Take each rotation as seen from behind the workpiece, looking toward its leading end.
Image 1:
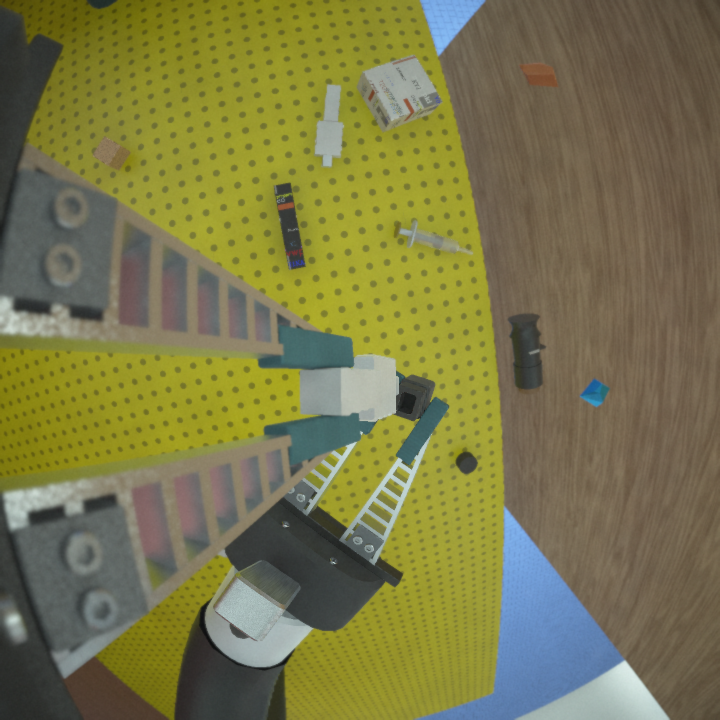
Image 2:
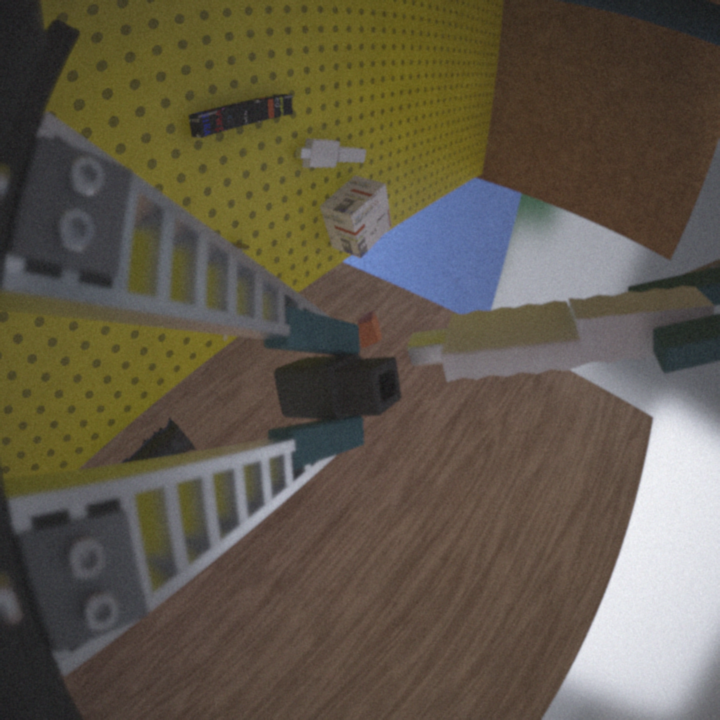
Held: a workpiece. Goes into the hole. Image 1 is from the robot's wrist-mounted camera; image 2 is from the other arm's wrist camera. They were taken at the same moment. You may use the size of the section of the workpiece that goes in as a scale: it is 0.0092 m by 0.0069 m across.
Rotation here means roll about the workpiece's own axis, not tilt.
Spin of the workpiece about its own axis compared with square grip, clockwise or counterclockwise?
Clockwise
